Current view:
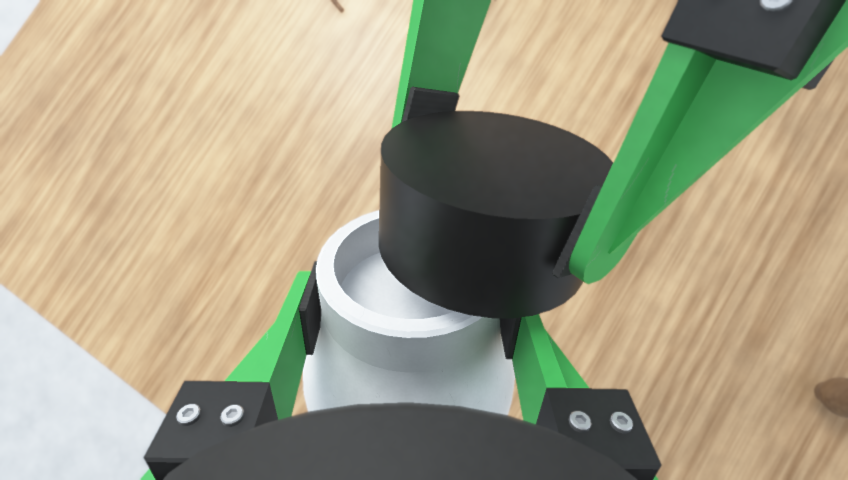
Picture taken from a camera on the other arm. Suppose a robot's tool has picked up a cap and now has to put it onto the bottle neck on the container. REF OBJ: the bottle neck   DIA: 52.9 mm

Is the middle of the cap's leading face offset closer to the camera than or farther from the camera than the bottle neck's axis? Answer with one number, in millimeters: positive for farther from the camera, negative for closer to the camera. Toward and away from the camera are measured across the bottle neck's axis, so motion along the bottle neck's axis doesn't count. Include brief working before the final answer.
Leading end at (481, 244), bottle neck at (412, 259)
Gap along the axis ≈ 3.3 mm
Pushed straight on, it lands at (479, 252)
Its miss has a component of 12.4 px farther from the camera
Scale that way ≈ 2.33 px/mm
Offset = 12.4 / 2.33 = 5.3 mm
Answer: 5.3
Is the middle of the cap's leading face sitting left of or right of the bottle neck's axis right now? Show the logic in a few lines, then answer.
Leading end at (481, 244), bottle neck at (412, 259)
Gap along the axis ≈ 3.3 mm
Pushed straight on, it lands at (479, 252)
Its miss has a component of 66.5 px right
Scale that way ≈ 3.55 px/mm
Offset = 66.5 / 3.55 = 18.7 mm
Answer: Right
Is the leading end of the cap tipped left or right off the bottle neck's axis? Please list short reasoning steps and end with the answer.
Leading end at (481, 244)
20 mm back along its center line: (493, 181)
If it were straight, that would be at (490, 183)
The difference has a component of 2.9 px right
At about 3.96 px/mm, that's 2.9 / 3.96 = 0.7 mm
Its back end leans asin(0.7 / 20) = 2° that way, so its leading end points left
Answer: Left
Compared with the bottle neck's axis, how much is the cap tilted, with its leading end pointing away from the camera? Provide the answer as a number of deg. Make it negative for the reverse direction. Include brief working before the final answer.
If it were straight, the cap would be seen about 51° from end-on
It's seen about 54° from end-on
Its back end leans 54 - 51 = 3° farther from the camera, so its leading end points closer to the camera
Answer: -3
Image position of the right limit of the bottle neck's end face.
(503, 267)
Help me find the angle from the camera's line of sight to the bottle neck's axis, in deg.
48 deg
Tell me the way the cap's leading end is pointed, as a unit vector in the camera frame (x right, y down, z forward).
[-0.08, 0.81, 0.58]
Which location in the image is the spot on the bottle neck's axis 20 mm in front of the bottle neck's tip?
(414, 199)
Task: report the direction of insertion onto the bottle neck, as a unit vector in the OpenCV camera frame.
[-0.04, 0.78, 0.63]
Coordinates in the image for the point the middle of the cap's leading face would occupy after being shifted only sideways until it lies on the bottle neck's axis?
(412, 250)
